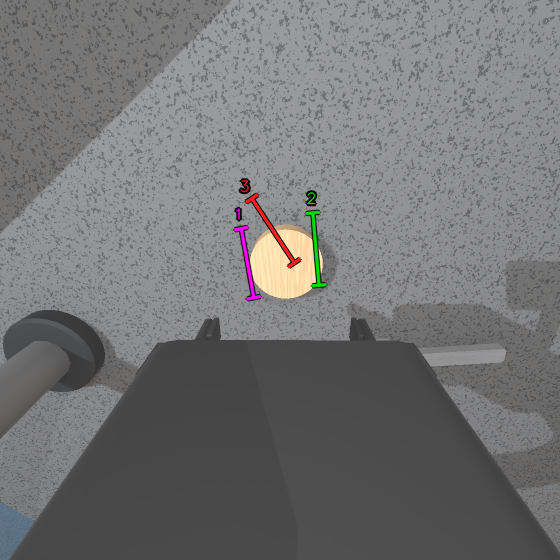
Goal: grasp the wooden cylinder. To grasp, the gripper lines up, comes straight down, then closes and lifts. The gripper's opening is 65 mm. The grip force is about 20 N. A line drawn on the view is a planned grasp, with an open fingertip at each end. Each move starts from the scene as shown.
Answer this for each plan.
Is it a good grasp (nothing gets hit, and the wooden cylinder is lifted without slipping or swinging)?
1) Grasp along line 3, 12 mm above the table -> No.
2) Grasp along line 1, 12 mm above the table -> No.
